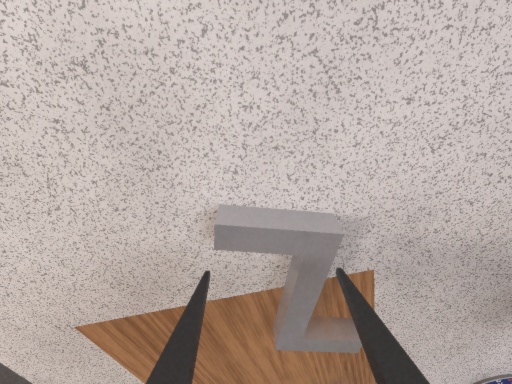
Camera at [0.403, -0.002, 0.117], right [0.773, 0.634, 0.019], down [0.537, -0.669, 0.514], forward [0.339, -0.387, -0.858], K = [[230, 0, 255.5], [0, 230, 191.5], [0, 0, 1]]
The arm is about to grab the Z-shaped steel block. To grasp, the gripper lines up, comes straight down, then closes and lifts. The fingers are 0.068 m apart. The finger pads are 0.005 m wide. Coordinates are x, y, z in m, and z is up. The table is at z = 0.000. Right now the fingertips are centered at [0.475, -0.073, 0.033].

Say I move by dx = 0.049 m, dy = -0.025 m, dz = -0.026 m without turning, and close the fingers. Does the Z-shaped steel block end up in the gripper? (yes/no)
yes

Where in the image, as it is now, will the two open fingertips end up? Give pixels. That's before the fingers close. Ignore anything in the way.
[251, 289] and [341, 287]

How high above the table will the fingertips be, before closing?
0.007 m

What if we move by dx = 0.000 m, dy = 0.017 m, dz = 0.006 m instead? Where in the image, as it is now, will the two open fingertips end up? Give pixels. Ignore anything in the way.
[227, 263] and [365, 260]

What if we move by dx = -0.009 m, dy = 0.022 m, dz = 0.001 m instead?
[219, 242] and [358, 239]
